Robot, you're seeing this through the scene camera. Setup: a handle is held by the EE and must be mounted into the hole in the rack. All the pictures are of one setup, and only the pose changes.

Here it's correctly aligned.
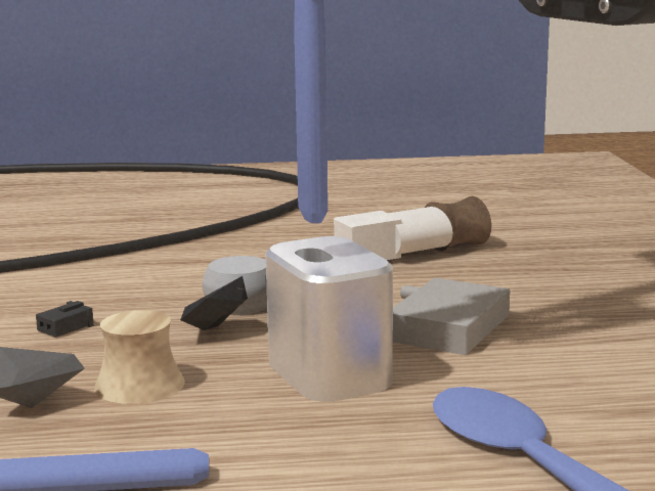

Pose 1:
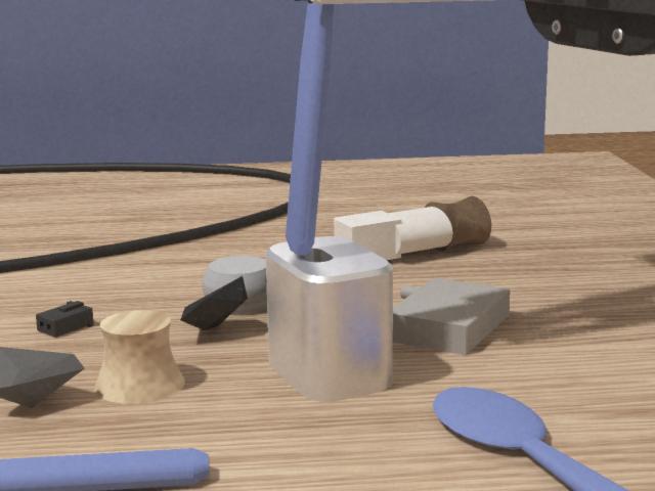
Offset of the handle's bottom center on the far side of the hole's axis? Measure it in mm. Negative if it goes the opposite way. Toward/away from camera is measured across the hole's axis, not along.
-2
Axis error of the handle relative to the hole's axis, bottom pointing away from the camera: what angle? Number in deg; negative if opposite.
-3

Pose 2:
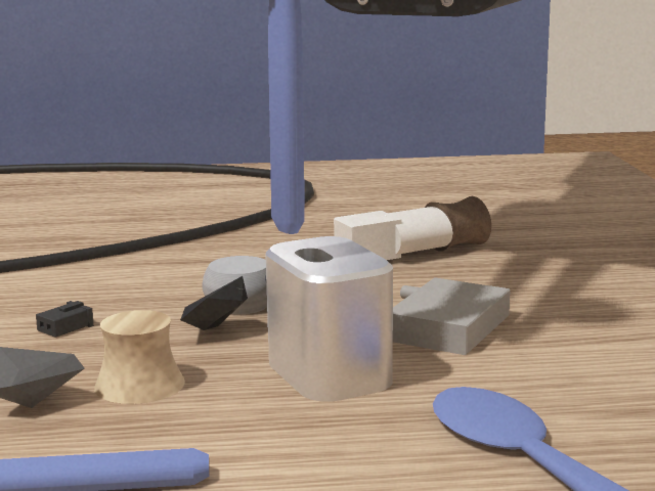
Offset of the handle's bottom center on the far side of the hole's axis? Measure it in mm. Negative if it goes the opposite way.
-3
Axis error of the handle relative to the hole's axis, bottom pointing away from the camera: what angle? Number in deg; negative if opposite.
-1

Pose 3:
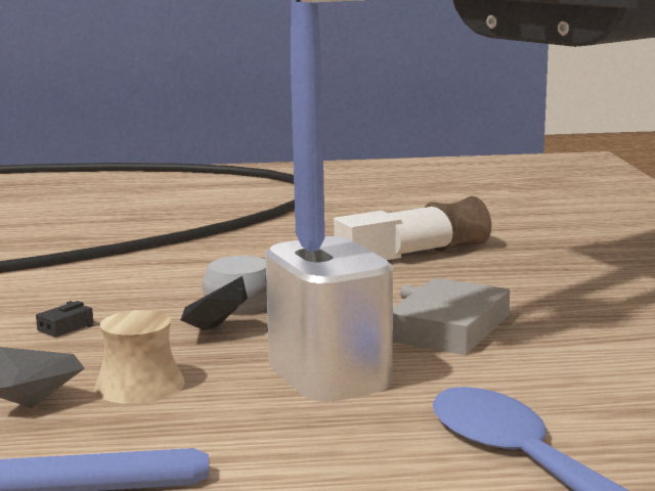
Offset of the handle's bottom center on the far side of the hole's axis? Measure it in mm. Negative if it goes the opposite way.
-1
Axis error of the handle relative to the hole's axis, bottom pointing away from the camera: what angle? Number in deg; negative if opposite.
0
